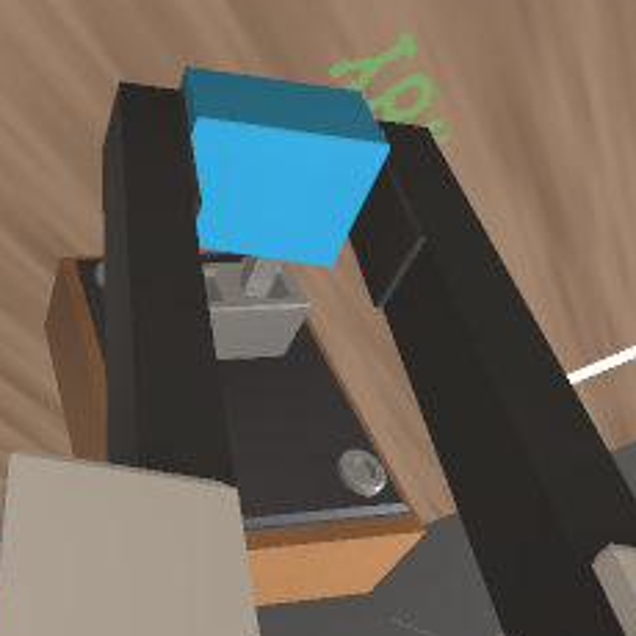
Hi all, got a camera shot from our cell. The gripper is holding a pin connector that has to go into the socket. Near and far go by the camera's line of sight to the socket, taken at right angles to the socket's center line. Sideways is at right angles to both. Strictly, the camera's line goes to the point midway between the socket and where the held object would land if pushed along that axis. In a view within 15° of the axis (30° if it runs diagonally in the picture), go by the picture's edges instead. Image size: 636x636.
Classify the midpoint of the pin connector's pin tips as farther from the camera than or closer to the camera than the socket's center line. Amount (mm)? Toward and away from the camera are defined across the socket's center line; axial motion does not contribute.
5 mm closer

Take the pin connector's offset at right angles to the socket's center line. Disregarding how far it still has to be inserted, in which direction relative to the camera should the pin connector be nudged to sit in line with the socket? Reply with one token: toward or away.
away

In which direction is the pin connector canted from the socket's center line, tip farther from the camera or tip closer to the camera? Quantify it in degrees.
2° closer

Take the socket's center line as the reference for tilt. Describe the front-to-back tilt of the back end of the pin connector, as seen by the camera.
Leaning away from the camera

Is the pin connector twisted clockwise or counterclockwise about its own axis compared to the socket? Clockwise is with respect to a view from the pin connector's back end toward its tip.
Clockwise

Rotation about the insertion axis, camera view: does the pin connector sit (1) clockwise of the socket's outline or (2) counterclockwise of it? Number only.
1

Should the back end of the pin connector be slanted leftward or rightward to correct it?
It should be slanted rightward.

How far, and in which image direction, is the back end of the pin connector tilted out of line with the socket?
2° to the left
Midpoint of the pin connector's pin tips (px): x=214, y=282
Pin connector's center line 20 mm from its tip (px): x=250, y=187
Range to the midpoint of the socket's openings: 13.8 cm
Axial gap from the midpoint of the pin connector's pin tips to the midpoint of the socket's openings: 3 mm
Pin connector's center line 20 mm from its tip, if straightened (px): x=253, y=192
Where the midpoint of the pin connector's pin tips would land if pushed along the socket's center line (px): x=210, y=292
